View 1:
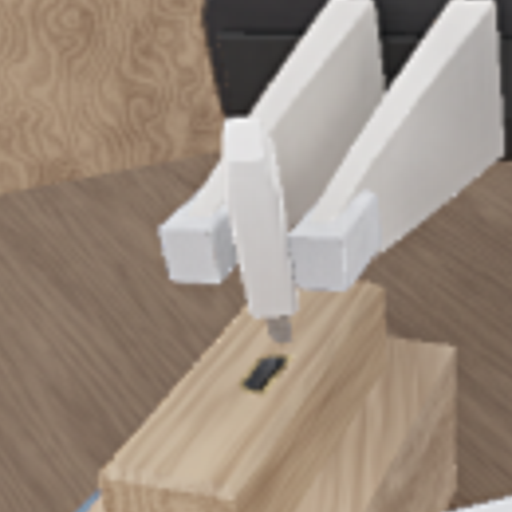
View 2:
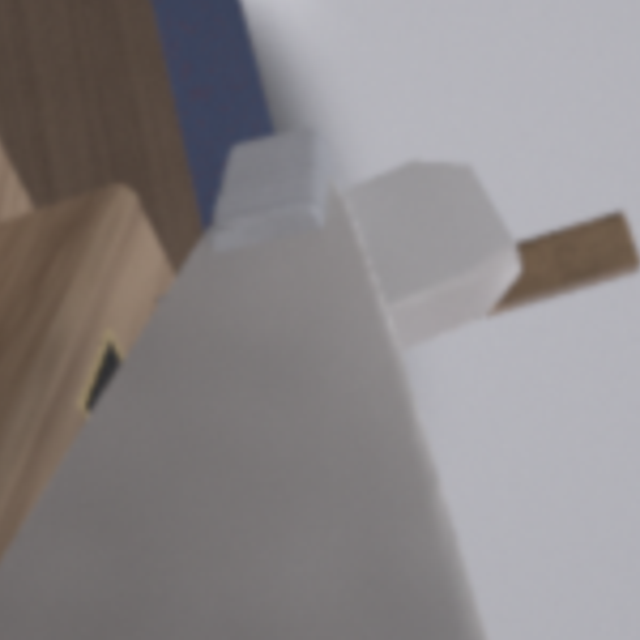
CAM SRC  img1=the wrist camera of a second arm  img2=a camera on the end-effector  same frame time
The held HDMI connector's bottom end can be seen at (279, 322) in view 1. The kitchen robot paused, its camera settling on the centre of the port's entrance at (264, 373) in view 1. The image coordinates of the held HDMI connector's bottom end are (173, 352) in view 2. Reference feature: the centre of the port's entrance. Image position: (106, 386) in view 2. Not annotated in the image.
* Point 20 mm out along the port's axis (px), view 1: (253, 285)
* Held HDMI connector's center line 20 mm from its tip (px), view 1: (263, 239)
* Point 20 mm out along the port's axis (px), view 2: (258, 340)
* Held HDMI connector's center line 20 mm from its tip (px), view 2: (330, 286)
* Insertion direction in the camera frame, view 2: [-0.94, 0.30, 0.15]
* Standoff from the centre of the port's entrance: 10.8 mm
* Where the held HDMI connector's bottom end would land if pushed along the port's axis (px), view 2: (89, 378)
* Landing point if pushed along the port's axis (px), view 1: (284, 368)
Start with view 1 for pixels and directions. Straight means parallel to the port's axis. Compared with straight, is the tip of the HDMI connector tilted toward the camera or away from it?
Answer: The tip is tilted 10.2° away from the camera.
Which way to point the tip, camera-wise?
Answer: Toward the camera.
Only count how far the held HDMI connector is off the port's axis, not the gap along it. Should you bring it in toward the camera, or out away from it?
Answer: In toward the camera
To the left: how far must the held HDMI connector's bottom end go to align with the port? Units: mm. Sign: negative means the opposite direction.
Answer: 4.2
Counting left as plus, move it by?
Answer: 4.2 mm
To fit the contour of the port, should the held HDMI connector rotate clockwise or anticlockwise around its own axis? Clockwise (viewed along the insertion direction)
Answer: Clockwise
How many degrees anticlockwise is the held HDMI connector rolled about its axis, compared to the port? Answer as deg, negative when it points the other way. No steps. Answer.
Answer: 23.8
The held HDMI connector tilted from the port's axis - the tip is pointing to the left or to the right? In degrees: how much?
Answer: 3.9° right
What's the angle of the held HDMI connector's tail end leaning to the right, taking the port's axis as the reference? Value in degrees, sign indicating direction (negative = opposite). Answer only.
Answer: -3.9
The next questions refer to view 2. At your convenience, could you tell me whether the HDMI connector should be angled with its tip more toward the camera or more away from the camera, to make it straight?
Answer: Away
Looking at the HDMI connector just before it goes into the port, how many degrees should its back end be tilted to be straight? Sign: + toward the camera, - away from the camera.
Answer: +9.2°
